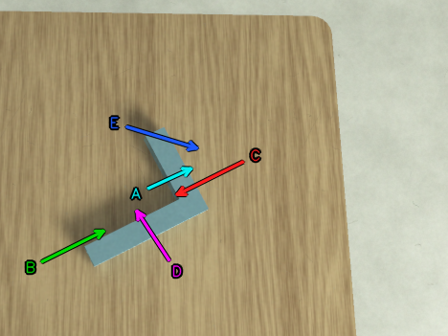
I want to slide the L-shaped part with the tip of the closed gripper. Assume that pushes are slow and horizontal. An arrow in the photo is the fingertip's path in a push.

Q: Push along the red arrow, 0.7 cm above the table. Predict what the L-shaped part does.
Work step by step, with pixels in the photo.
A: The push goes from (242, 161) to (177, 194).
In the photo, it goes mostly left.
The center of mass is at (155, 204).
The push's line passes through the center of mass.
Pushing left, through the center of mass, slides it with almost no turn.
Answer: It slides along with almost no turn.
